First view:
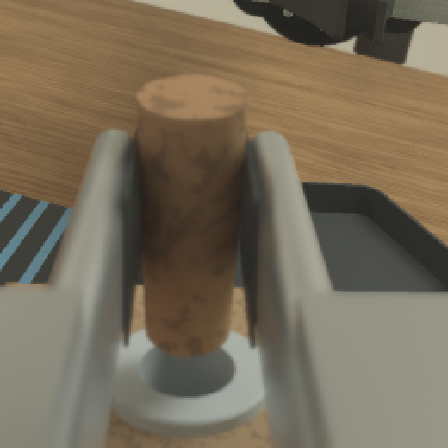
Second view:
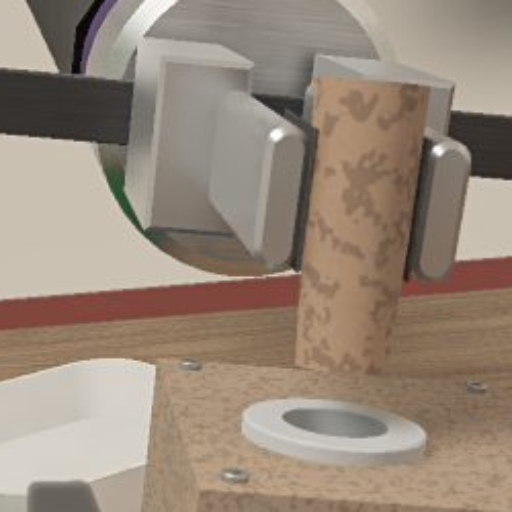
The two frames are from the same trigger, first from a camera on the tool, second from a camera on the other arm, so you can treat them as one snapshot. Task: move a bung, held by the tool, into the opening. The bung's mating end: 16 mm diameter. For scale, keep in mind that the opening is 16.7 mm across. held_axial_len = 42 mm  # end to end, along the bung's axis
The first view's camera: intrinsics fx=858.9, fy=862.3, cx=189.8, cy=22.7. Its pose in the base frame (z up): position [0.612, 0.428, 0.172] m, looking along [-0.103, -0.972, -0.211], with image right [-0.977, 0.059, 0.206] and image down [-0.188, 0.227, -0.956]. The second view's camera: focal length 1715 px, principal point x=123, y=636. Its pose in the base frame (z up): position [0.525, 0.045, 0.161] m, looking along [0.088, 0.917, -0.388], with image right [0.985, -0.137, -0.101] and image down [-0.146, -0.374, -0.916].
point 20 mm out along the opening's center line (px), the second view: x=353, y=294
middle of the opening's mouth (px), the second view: x=335, y=422
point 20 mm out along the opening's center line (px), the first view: x=188, y=259
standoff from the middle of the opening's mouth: 8.3 mm
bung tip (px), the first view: x=187, y=327
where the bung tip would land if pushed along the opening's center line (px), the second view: x=333, y=420
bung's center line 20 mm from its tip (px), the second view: x=355, y=235
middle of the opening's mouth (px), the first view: x=187, y=367
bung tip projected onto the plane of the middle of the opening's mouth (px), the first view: x=187, y=372
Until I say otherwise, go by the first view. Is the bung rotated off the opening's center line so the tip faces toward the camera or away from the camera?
away
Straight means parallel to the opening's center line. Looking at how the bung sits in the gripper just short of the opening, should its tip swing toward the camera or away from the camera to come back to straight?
Its tip should swing 6° toward the camera.
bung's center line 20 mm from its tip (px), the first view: x=190, y=223
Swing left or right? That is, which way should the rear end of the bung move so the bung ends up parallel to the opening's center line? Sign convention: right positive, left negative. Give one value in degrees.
-1
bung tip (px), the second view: x=341, y=367
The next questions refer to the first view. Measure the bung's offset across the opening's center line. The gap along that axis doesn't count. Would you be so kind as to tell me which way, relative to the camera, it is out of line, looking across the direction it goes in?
Toward the camera
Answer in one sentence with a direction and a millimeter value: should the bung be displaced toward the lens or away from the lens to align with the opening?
It should be displaced 1.5 mm away from the lens.
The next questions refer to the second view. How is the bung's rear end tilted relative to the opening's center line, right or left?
left
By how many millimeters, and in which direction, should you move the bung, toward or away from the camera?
1.5 mm toward the camera
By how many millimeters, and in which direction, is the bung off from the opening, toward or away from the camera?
1.5 mm away from the camera
